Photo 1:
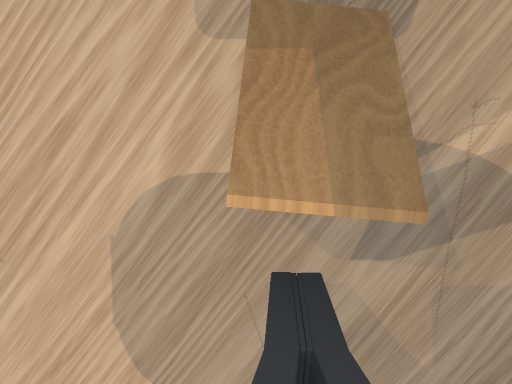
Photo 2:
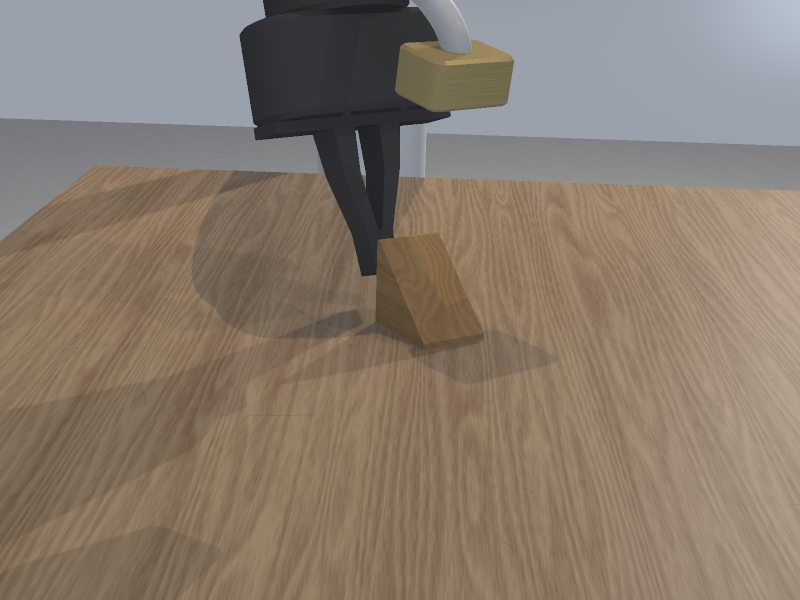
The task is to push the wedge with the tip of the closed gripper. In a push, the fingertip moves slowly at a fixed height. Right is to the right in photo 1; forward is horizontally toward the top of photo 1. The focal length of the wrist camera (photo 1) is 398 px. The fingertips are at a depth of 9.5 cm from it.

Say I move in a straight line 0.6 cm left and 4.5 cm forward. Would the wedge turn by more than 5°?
Yes
